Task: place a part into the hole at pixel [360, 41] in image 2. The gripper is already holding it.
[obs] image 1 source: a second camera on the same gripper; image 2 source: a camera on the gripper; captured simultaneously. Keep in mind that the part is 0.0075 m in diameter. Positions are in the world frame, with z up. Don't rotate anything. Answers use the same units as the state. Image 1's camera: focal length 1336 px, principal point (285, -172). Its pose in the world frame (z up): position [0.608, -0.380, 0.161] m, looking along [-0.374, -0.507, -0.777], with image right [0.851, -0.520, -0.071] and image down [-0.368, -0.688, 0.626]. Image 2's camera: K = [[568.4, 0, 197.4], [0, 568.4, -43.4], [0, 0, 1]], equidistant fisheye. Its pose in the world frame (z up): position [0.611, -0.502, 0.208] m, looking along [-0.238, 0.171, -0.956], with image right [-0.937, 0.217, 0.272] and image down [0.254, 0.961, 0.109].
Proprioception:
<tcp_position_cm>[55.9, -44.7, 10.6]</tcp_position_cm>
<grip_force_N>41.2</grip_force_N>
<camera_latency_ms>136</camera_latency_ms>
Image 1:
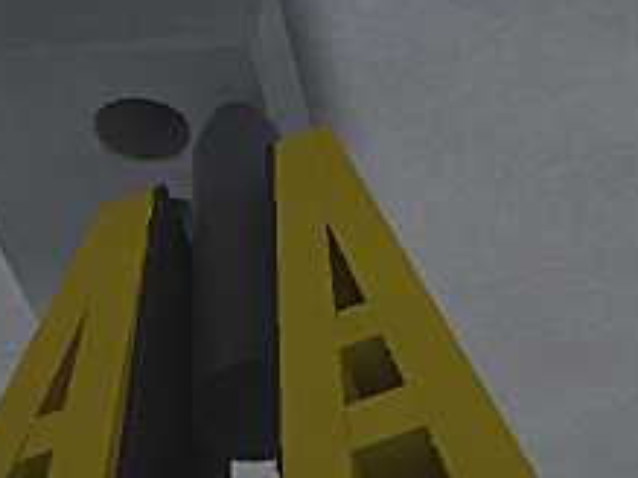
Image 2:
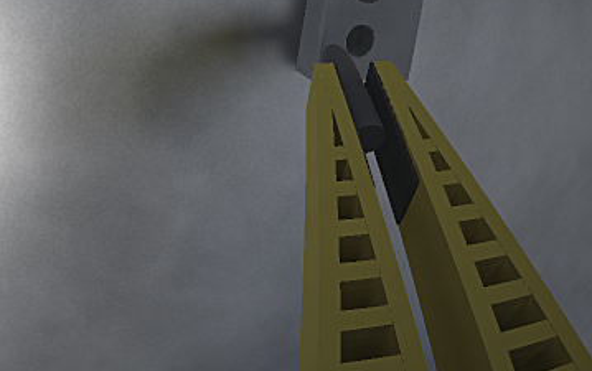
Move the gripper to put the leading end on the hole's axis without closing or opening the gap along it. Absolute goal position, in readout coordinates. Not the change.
[55.0, -44.6, 10.6]
